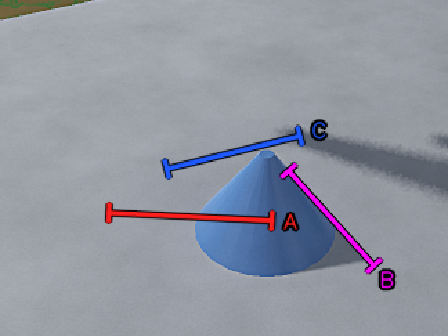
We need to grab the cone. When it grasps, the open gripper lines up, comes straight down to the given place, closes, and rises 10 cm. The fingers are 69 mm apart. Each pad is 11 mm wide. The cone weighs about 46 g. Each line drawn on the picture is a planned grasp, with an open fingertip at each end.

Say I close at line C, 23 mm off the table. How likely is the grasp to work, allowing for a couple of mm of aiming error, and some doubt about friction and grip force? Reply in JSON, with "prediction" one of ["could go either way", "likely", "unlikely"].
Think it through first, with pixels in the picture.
Open fingertips: (166, 168) and (299, 135)
Way in: clear.
Between the pads: nothing. They close 9 mm to the side of it.
Answer: {"prediction": "unlikely"}
